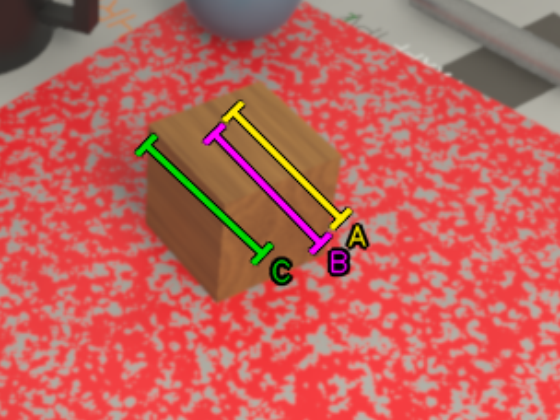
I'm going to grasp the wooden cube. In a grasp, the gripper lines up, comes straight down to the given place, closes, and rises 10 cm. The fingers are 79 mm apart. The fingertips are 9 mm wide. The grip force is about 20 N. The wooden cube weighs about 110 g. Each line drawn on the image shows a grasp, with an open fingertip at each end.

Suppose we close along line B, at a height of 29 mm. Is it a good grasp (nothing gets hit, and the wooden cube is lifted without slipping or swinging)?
Yes.
